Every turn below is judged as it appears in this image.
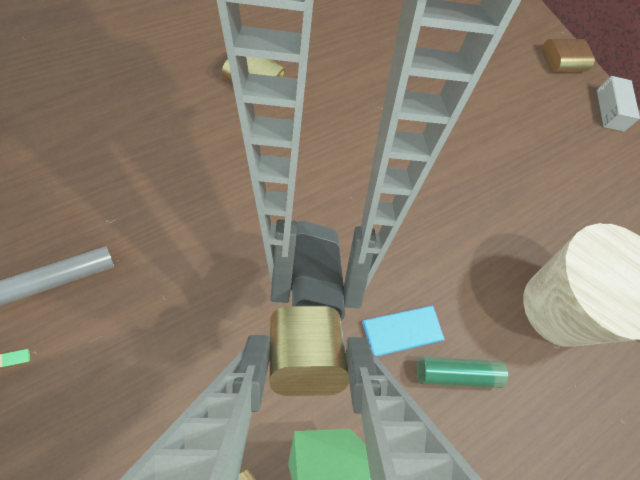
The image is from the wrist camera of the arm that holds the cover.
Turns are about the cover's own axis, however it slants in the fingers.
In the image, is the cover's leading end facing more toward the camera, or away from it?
Away
